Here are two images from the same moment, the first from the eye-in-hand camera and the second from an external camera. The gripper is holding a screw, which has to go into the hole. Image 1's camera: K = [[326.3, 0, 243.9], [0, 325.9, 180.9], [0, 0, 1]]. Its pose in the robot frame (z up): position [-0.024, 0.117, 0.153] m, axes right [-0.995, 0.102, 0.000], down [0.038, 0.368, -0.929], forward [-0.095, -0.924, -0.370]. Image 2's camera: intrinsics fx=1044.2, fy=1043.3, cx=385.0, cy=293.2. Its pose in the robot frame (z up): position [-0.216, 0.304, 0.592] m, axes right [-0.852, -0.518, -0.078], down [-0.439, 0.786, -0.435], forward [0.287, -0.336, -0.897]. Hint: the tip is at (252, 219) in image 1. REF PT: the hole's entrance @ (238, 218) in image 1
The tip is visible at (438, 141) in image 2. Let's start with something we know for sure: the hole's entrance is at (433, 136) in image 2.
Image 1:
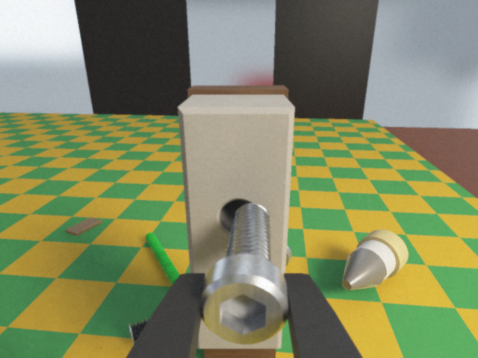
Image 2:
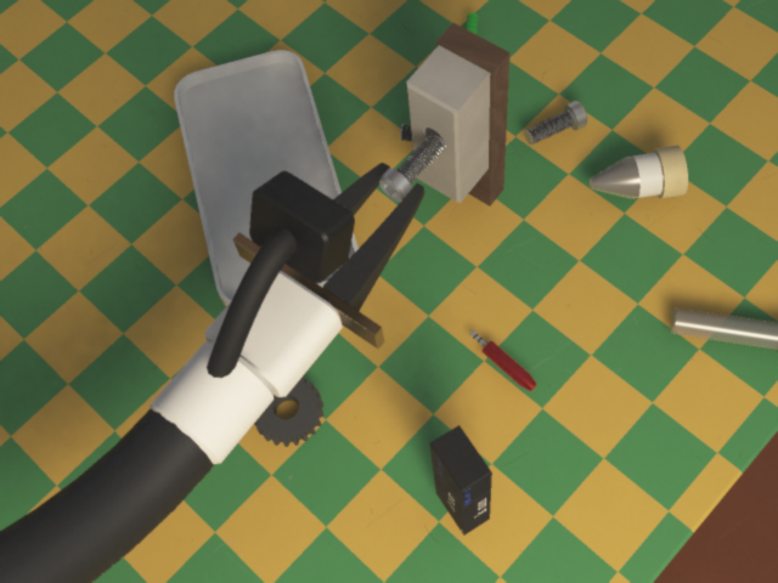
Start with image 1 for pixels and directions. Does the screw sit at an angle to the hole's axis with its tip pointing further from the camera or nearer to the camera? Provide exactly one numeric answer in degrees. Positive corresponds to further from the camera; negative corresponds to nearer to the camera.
0
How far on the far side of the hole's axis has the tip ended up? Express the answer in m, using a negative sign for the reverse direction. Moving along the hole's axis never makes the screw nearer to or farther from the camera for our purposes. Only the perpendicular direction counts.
-0.0005
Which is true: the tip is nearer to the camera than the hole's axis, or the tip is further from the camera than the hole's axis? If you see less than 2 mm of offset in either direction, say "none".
none
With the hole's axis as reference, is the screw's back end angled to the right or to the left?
Left
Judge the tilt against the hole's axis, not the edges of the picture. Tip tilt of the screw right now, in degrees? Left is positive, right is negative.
-4°
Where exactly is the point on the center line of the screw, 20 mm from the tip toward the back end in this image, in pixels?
(248, 255)
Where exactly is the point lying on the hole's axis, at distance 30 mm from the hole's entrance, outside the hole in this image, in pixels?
(236, 277)
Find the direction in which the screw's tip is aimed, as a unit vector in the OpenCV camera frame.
[0.07, -0.37, 0.93]
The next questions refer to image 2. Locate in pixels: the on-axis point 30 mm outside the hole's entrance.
(401, 174)
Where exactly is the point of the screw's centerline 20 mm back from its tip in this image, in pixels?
(415, 165)
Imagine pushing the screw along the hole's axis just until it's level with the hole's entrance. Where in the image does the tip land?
(439, 139)
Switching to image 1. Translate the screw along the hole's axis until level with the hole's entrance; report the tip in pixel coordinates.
(251, 216)
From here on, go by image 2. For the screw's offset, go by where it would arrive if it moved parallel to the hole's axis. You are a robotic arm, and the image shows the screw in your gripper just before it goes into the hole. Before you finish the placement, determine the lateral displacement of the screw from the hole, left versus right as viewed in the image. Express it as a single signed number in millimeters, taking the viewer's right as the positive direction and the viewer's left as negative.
+3.8 mm
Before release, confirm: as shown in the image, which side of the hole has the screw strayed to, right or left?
Right
